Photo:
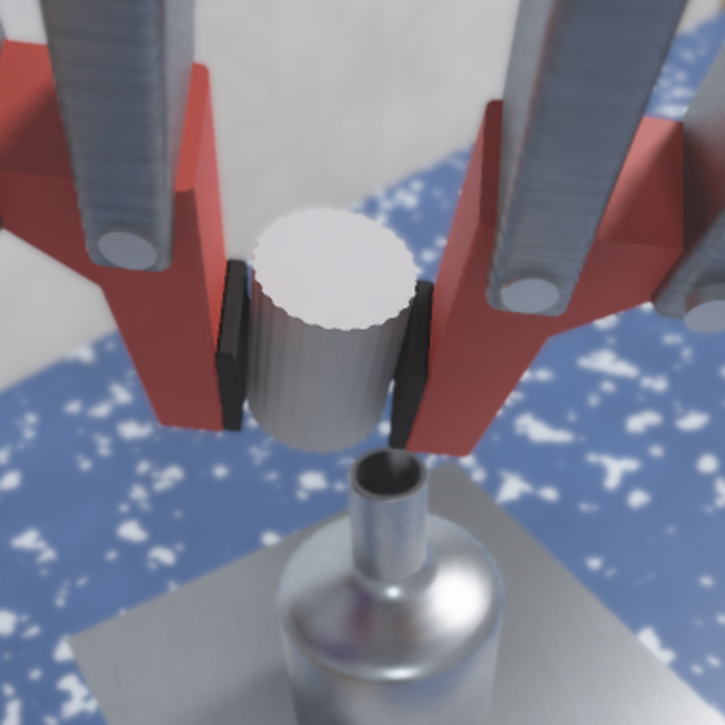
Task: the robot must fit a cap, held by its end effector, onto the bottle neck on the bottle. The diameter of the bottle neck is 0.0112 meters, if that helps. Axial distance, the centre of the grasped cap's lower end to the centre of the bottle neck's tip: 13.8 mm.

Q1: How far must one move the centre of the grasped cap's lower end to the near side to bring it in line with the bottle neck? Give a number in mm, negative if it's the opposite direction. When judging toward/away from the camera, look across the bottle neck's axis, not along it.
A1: -0.3
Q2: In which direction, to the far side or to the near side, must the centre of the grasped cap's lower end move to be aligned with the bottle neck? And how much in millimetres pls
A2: Far side, 0.3 mm
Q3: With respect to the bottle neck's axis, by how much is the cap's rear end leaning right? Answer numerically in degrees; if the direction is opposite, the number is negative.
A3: 10.3
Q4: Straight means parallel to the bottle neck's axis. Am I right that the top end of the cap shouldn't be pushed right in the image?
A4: Yes
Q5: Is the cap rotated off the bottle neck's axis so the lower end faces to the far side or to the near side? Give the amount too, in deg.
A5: Far side, 12.1 degrees
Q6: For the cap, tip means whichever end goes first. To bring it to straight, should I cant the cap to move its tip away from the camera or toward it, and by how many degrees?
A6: Tip toward the camera, 12.1°
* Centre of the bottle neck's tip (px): [388, 472]
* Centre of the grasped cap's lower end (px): [315, 395]
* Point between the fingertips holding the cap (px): [319, 397]
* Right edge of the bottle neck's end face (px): [428, 470]
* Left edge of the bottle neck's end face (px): [347, 475]
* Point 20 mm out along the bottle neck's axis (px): [386, 346]
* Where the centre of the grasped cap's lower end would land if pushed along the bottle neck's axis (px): [322, 478]
